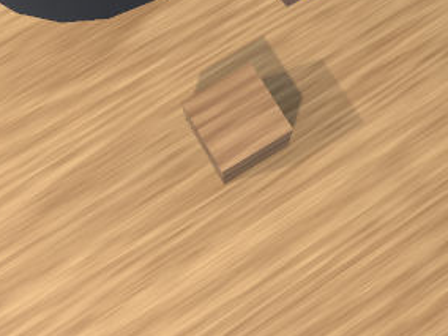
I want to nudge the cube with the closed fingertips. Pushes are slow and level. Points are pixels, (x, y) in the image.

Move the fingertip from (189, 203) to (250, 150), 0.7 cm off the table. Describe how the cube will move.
It slides, and turns counterclockwise by about 50° (seen from above).
